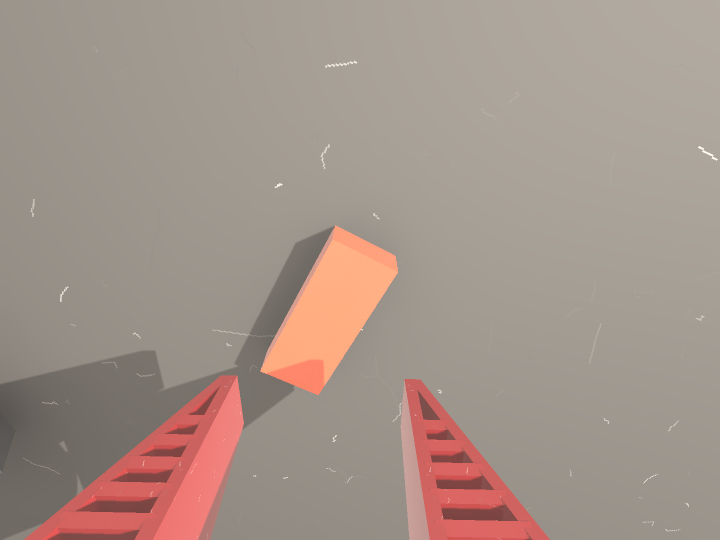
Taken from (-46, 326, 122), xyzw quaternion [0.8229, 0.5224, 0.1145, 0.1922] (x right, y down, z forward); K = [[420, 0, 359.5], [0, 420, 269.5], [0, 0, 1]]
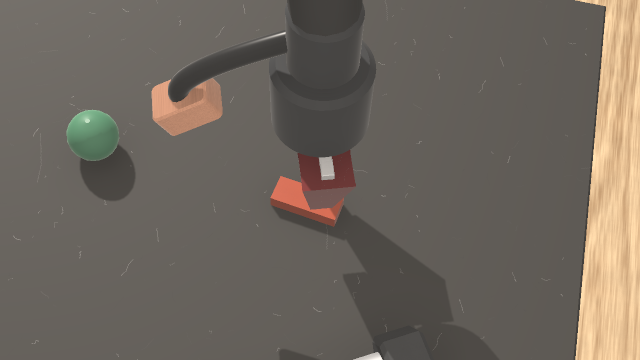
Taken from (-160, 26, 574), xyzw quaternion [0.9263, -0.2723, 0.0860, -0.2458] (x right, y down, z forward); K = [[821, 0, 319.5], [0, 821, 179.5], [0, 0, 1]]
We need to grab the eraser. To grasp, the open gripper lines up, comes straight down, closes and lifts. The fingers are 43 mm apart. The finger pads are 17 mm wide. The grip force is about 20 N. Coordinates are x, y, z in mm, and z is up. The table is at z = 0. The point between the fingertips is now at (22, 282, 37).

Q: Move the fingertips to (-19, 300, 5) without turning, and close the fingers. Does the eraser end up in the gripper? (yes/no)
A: no
